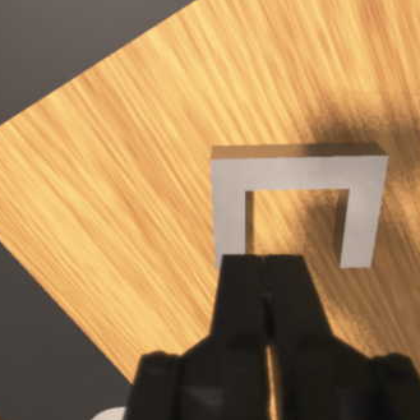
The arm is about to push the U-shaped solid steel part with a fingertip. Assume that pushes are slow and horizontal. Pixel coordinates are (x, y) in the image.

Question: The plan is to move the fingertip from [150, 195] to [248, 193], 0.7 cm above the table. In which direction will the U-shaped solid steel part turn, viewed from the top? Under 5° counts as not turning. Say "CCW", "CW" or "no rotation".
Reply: no rotation
